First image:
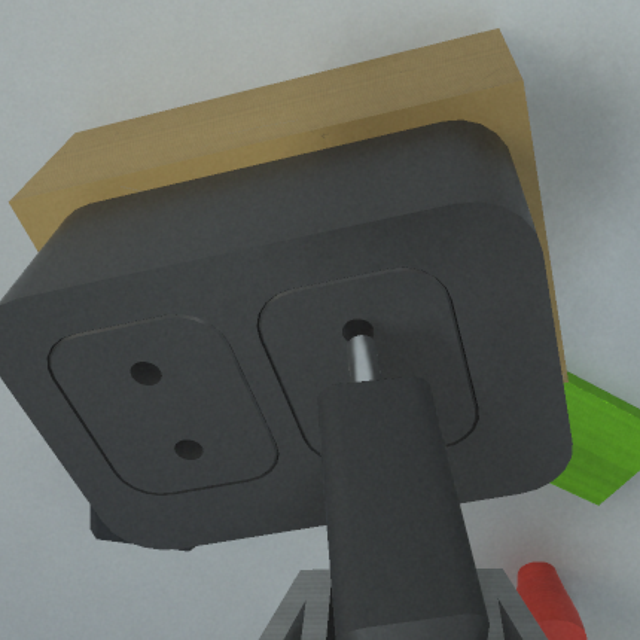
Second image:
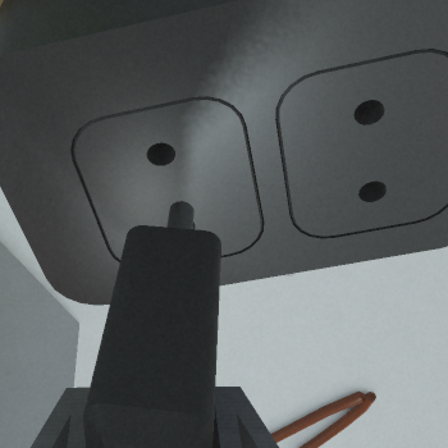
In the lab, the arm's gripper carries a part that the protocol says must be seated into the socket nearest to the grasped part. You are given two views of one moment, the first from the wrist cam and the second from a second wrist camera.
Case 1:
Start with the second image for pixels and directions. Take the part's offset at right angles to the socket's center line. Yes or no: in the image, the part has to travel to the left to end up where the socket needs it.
Yes
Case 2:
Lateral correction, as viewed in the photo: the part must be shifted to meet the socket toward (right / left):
Left
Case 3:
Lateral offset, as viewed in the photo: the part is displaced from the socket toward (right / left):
Right
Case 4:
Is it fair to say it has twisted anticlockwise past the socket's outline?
No
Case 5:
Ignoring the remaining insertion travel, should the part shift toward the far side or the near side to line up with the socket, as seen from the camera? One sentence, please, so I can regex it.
It should shift toward the near side.
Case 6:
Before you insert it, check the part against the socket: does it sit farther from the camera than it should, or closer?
Farther
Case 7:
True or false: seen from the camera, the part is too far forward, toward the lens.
False
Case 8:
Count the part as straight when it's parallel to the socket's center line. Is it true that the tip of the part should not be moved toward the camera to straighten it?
No
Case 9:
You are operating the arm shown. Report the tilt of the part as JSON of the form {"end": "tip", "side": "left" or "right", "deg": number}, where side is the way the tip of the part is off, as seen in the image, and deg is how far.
{"end": "tip", "side": "right", "deg": 8}
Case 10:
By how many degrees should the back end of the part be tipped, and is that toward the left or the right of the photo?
8°, toward the right.
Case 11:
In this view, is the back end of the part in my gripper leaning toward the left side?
Yes
